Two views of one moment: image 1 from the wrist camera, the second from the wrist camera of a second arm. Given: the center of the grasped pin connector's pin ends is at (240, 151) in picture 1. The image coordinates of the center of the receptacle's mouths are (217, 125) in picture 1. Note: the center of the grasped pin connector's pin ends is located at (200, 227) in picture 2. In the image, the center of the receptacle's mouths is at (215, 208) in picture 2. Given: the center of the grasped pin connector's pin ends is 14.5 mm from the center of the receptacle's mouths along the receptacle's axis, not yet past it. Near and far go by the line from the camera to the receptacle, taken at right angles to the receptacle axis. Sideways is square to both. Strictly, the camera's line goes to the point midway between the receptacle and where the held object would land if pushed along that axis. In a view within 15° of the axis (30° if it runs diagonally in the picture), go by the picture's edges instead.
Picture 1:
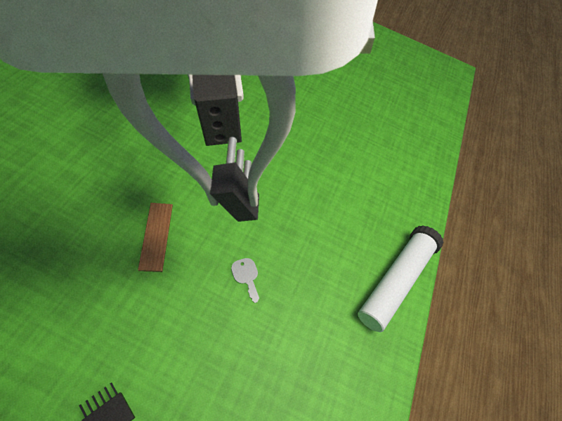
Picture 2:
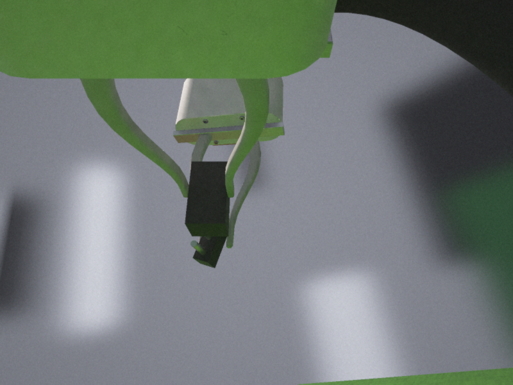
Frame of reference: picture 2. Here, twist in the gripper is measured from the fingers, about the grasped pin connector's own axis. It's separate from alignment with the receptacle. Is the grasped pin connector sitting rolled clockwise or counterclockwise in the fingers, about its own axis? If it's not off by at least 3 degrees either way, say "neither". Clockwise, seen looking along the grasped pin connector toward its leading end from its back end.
Counterclockwise

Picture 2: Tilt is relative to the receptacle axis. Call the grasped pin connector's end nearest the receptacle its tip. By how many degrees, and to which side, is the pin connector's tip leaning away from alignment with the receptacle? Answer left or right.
10 degrees, left

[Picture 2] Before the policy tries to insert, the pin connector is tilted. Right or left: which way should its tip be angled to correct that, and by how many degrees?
Right, 10 degrees

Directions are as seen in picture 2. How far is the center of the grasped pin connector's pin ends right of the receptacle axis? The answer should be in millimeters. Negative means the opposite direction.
-13.7

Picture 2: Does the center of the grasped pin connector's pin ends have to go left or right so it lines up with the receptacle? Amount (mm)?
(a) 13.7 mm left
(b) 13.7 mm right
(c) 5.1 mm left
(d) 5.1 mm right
b

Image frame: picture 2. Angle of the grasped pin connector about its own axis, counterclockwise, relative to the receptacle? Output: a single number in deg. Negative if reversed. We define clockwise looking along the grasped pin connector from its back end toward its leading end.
19

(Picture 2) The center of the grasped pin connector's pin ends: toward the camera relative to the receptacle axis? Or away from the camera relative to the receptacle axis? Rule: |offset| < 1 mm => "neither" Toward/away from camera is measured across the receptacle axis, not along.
Toward

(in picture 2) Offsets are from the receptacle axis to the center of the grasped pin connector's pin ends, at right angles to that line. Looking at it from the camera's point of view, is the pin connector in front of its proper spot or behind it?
front

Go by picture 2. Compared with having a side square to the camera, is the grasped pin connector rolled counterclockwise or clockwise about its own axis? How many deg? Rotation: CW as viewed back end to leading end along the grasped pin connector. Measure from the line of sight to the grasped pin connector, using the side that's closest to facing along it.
Clockwise, 27 degrees

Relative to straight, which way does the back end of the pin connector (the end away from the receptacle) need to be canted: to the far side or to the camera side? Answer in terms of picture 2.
Far side

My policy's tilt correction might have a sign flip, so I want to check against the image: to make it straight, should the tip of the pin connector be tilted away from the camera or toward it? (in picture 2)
The tip should be tilted toward the camera.
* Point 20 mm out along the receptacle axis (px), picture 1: (220, 153)
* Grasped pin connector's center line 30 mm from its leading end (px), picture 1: (236, 195)
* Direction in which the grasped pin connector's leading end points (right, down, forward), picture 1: [0.02, -0.90, 0.42]
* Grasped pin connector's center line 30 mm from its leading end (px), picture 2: (213, 241)
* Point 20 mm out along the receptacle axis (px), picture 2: (218, 219)
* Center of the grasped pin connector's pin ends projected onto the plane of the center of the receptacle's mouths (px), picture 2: (196, 219)
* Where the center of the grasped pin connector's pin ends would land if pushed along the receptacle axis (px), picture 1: (237, 132)
